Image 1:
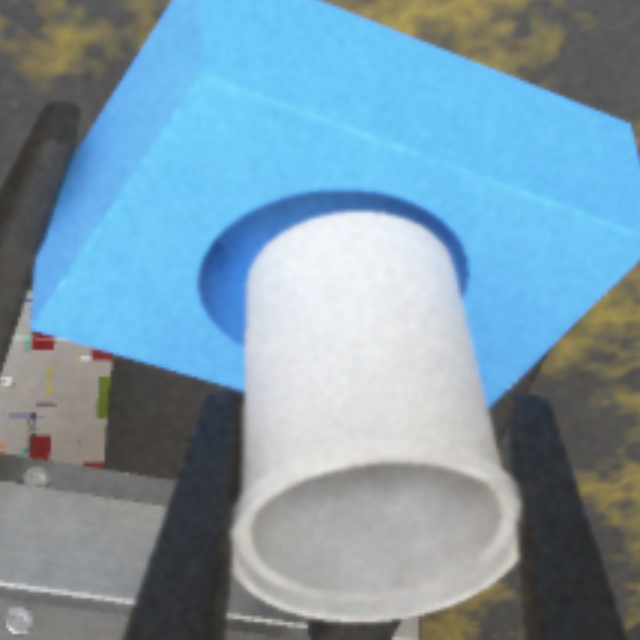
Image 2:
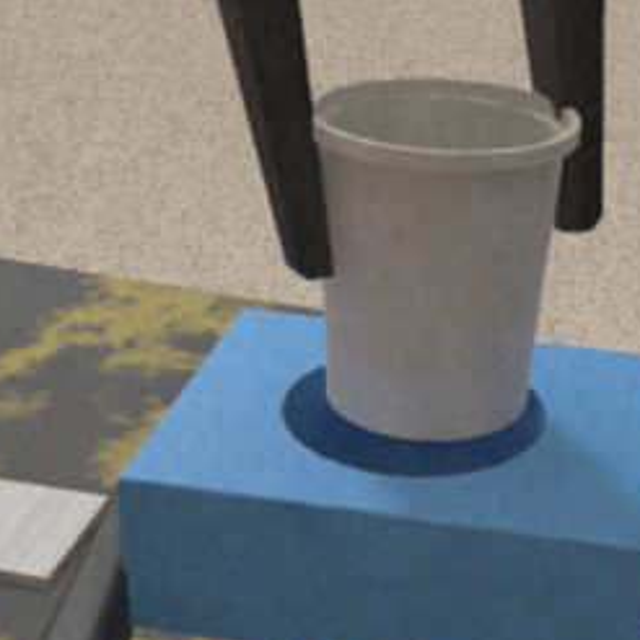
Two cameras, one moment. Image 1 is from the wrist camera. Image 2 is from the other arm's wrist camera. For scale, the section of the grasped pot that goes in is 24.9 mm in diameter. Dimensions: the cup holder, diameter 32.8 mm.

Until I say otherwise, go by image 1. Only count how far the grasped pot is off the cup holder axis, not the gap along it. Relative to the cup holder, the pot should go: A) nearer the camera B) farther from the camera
B
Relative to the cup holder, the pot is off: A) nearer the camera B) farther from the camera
A
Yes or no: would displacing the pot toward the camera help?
No
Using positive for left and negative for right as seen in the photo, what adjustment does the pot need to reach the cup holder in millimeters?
+2 mm
